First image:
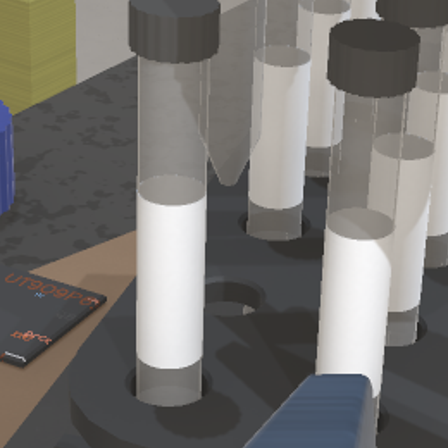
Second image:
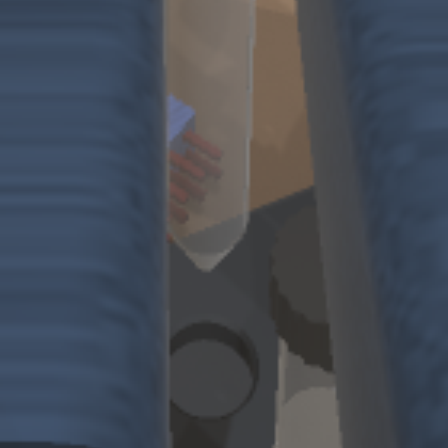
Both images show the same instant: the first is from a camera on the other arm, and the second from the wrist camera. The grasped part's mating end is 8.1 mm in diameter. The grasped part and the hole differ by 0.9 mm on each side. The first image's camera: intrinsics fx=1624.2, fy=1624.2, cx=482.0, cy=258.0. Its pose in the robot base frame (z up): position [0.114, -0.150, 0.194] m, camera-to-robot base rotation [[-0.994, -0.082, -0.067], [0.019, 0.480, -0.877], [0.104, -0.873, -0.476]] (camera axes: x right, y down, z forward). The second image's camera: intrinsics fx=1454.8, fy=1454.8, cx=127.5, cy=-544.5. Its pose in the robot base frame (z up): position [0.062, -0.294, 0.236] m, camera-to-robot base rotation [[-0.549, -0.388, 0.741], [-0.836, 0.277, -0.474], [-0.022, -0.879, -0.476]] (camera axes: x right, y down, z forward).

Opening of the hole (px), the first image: [226, 295]
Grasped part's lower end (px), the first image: [228, 182]
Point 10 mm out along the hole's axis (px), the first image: [228, 232]
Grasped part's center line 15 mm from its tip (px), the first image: [231, 79]
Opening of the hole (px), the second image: [207, 365]
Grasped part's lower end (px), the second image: [205, 260]
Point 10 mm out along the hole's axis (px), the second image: [207, 308]
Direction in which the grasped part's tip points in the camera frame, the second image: [0.02, 0.88, 0.48]
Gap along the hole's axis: 17.7 mm
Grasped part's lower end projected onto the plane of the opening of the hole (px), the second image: [204, 363]
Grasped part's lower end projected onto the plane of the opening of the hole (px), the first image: [224, 295]
